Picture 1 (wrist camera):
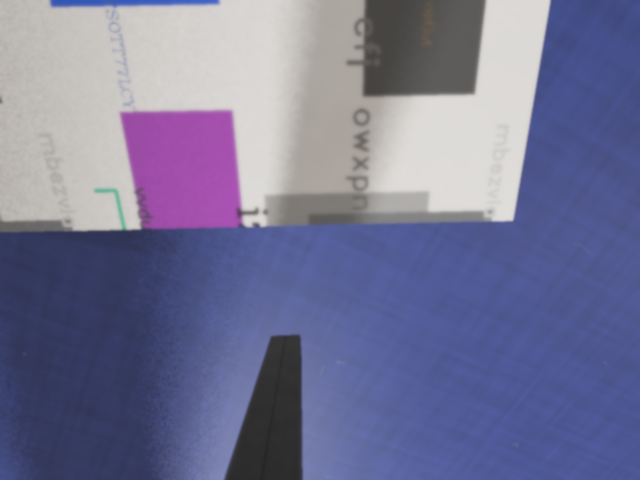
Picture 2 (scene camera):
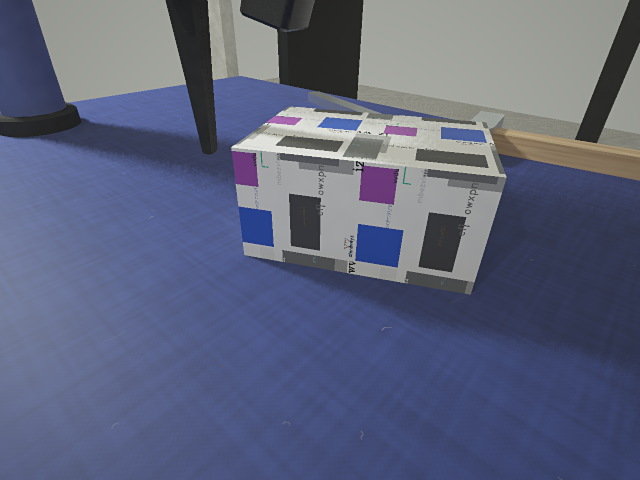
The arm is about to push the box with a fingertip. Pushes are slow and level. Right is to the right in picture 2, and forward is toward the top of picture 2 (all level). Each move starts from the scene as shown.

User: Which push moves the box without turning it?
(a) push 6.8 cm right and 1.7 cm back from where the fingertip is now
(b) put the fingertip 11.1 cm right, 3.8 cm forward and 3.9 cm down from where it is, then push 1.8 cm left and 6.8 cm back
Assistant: (a)

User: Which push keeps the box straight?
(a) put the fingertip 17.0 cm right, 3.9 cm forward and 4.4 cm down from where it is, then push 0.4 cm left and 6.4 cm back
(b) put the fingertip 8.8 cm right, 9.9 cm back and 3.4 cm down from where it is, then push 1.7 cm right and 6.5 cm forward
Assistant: (b)

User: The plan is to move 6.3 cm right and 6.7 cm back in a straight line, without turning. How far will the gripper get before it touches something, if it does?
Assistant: About 4.3 cm
